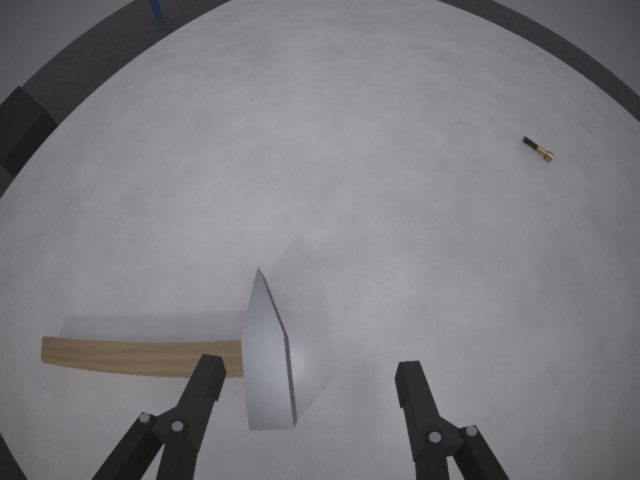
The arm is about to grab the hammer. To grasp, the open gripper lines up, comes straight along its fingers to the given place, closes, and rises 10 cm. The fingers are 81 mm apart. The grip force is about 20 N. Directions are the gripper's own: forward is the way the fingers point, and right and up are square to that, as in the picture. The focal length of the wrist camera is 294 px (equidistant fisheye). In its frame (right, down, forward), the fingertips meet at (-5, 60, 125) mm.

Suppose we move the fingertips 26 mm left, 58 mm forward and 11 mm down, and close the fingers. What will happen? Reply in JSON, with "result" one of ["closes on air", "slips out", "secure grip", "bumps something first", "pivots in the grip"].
{"result": "secure grip"}
